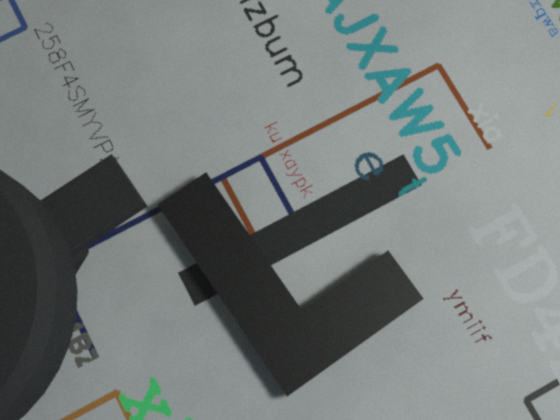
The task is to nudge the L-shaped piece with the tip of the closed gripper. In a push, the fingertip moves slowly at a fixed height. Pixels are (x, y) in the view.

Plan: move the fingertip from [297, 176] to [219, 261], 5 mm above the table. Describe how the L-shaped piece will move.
It slides, and turns counterclockwise by about 25° (seen from above).
